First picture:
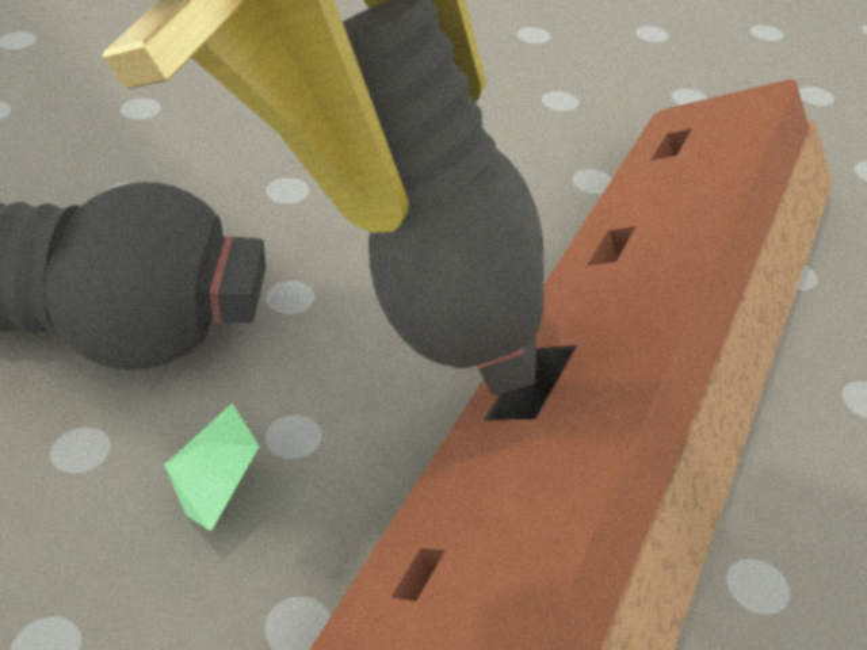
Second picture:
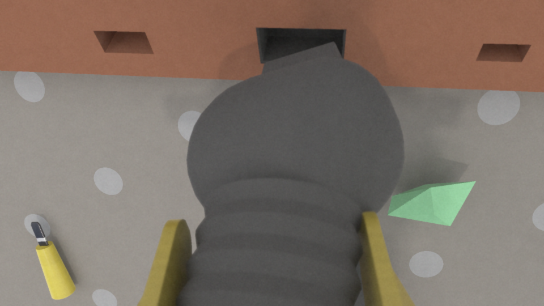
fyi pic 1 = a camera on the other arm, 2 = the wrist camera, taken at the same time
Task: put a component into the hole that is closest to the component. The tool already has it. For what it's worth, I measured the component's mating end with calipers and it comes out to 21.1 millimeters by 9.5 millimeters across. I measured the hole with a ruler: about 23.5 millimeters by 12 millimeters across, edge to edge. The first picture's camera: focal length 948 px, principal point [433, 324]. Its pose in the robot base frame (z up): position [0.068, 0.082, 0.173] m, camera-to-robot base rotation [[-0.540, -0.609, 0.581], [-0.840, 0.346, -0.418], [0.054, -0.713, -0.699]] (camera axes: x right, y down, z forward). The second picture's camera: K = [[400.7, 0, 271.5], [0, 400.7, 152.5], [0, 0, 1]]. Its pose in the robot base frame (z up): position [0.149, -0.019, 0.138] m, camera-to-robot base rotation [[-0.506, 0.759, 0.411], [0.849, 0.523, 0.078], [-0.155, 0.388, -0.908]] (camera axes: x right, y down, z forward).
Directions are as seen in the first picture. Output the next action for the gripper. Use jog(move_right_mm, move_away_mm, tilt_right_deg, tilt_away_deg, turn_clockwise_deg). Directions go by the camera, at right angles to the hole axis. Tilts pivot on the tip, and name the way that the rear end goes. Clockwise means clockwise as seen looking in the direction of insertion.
jog(1.3, 1.5, -1, -1, 24)

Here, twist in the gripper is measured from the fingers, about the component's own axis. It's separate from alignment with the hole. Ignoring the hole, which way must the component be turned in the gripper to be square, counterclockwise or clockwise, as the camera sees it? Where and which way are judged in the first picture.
It must be turned clockwise in the gripper.

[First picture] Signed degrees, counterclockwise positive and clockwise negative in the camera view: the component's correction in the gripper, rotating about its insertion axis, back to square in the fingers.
-24.6°

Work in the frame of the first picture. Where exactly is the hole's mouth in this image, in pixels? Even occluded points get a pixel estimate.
[531, 381]

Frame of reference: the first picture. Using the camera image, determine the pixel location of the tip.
[515, 363]

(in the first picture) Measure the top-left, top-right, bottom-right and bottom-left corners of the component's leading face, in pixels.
[498, 346], [535, 333], [535, 383], [494, 396]

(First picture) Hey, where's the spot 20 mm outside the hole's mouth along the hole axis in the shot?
[495, 309]

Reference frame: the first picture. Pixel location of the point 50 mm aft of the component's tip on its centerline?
[417, 158]

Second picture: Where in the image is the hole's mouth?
[300, 47]

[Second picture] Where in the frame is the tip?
[305, 64]

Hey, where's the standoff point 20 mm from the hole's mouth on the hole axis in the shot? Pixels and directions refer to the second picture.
[293, 99]

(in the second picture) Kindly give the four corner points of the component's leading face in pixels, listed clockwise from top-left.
[266, 62], [333, 41], [346, 66], [281, 83]

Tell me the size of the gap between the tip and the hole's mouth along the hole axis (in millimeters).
6.8 mm

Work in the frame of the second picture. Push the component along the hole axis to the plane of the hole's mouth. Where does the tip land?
[307, 47]

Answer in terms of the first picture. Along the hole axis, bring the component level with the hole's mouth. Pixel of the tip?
[528, 387]
